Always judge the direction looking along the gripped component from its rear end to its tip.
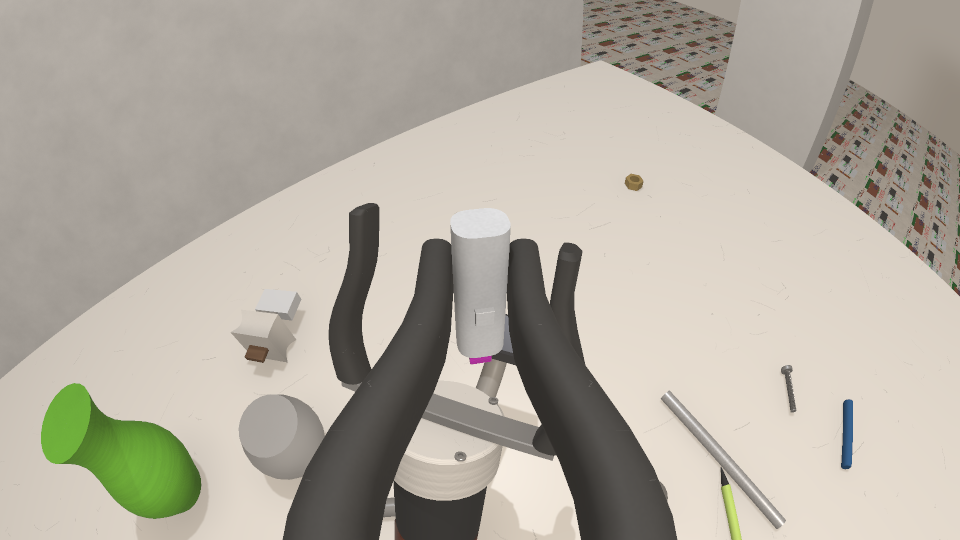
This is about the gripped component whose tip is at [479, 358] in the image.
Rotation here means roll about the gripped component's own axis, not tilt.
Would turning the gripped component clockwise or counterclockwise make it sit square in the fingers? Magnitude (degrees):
Clockwise, 10.7°
